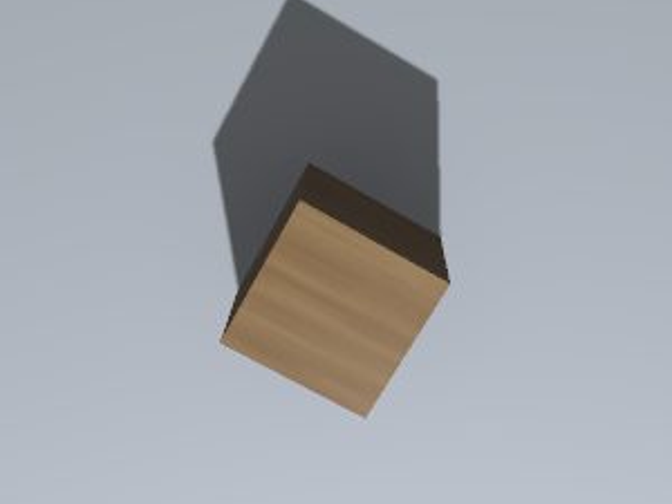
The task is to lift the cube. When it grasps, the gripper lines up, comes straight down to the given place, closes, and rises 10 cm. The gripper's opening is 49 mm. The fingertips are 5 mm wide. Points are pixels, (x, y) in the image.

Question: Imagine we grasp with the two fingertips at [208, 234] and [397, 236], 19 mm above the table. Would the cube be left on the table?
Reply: Yes.
